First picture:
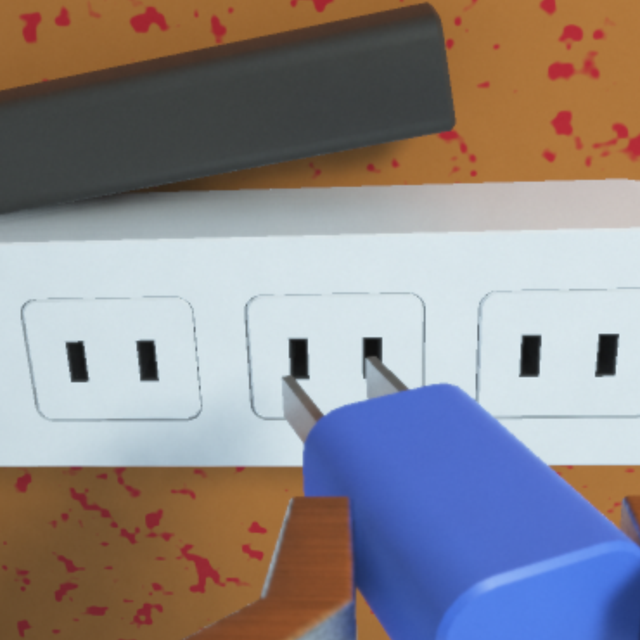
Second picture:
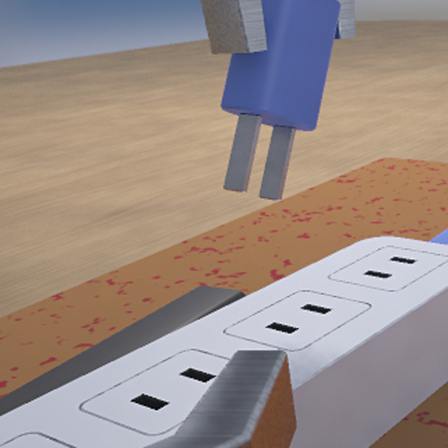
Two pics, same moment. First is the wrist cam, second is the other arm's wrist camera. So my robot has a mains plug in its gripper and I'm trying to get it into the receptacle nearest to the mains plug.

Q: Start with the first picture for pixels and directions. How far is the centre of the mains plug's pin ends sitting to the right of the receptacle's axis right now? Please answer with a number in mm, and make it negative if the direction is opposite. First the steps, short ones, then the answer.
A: Tip at (328, 384), receptacle at (335, 358)
Gap along the axis ≈ 30.1 mm
Pushed straight in, it lands at (331, 297)
Its miss has a component of 5.6 px to the left
Scale that way ≈ 5.85 px/mm
Offset = 5.6 / 5.85 = 1.0 mm
So: -1.0
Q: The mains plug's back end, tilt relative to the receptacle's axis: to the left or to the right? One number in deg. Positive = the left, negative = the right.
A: -24
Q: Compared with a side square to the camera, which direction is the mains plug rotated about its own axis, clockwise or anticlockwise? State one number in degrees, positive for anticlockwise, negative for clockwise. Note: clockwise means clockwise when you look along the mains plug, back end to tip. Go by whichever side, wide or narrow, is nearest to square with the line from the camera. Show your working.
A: Across its tip, its midline runs from (281, 395) to (374, 374)
Square to the camera, that would run from (290, 417) to (366, 351)
So it's rolled about 33° clockwise
So: -33
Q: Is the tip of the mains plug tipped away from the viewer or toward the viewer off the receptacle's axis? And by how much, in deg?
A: Away, 1°
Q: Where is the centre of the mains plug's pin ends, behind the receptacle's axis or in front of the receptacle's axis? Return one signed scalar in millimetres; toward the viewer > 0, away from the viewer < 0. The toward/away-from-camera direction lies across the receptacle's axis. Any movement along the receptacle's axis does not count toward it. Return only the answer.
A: 11.6
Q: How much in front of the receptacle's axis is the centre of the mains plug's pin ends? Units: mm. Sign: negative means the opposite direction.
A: 11.6
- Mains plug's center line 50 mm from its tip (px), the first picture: (531, 620)
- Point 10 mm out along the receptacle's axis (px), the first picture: (335, 386)
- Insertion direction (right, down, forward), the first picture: [0.08, -0.39, 0.92]
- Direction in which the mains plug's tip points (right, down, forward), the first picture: [-0.33, -0.35, 0.88]
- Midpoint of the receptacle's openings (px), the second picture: (299, 318)
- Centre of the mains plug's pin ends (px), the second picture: (252, 195)
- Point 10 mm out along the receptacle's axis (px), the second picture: (296, 279)
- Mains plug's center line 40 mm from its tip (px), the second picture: (285, 38)
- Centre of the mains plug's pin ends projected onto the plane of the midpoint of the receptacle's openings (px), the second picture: (263, 310)
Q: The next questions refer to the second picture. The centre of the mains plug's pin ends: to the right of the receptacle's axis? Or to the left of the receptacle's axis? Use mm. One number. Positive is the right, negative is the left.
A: -8.7
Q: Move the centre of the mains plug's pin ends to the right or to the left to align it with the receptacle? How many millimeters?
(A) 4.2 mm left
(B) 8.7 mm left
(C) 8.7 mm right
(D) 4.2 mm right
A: C
